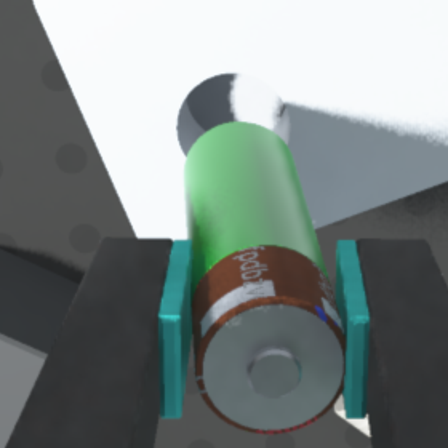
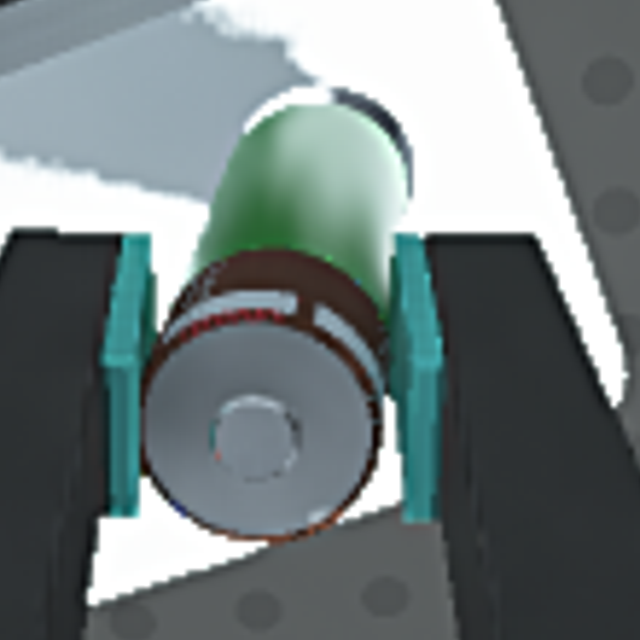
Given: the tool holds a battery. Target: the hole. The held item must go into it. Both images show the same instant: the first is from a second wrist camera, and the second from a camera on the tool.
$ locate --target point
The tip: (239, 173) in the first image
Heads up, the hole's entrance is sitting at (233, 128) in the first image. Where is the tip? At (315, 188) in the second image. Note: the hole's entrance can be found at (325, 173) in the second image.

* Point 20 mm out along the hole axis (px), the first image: (229, 172)
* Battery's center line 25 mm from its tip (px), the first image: (253, 255)
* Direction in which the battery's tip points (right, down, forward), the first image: [-0.09, -0.34, 0.93]
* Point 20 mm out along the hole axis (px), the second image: (330, 259)
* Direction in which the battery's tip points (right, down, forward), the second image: [0.07, -0.23, 0.97]
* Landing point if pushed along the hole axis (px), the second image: (313, 142)
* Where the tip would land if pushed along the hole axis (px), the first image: (241, 147)

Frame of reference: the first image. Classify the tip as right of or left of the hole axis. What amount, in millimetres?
Right, 1 mm

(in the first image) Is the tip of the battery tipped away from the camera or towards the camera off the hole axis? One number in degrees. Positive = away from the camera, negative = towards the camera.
-3

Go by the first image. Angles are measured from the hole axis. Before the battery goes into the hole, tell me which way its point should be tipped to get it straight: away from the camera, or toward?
Away

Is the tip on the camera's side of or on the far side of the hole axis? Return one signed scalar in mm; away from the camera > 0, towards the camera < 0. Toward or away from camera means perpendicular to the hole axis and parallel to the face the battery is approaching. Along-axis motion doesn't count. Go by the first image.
3

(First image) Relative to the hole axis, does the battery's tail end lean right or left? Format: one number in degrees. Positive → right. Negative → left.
5

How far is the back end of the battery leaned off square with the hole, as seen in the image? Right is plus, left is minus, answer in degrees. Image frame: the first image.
5°

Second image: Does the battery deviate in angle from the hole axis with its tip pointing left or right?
Right

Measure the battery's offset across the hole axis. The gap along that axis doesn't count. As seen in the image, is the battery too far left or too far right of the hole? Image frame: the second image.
Too far left

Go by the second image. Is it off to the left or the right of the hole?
left
